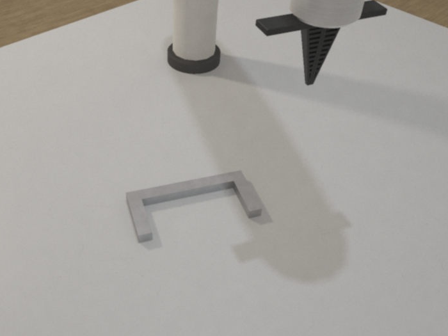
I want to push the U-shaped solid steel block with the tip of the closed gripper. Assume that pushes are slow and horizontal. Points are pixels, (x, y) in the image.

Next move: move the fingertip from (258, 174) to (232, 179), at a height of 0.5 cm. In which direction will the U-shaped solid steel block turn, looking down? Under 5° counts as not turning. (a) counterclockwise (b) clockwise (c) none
c
